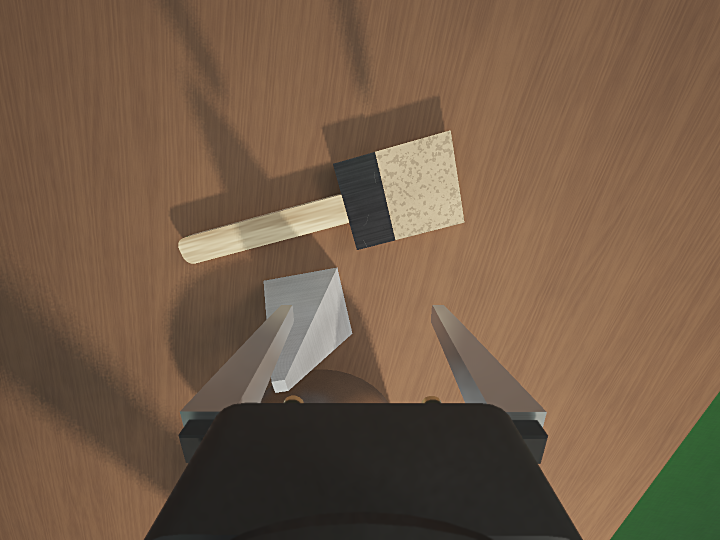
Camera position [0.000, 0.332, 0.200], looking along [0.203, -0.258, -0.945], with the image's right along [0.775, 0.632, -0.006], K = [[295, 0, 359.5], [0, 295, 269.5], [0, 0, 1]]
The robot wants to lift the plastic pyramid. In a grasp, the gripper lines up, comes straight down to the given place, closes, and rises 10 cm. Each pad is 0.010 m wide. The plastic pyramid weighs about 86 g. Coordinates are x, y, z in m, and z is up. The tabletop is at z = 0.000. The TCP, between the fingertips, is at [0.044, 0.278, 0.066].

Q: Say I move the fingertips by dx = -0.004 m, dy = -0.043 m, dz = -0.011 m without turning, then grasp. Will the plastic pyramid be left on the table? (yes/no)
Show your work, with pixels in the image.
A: Open fingertips: [248, 351] and [370, 351]
Their height above the table: 0.055 m
Way in: clear.
The fingers overlap it by 0.029 m from their tips.
Width at the pads: 0.024 m
Once gripped, the pads press on it about 20° from head-on.
Weight: about 86 g
Center of mass: [303, 323], 0.001 m horizontally from the middle of where it's gripped
The pads can hold that.
Answer: no

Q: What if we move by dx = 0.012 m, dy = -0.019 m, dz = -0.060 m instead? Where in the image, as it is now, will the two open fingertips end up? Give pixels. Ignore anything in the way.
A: [309, 302] and [406, 301]

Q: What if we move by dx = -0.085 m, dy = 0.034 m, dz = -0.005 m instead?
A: [180, 142] and [340, 141]

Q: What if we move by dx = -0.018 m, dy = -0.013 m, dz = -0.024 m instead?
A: [264, 291] and [384, 291]

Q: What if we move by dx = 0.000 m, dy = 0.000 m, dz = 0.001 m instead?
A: [293, 313] and [431, 313]

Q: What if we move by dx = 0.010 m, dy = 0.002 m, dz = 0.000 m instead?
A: [311, 322] and [448, 322]

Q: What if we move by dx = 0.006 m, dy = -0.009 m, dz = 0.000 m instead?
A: [293, 331] and [428, 330]

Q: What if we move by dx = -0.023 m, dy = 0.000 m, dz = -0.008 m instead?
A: [259, 280] and [394, 279]

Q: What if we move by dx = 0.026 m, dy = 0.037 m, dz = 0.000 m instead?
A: [378, 291] and [520, 291]
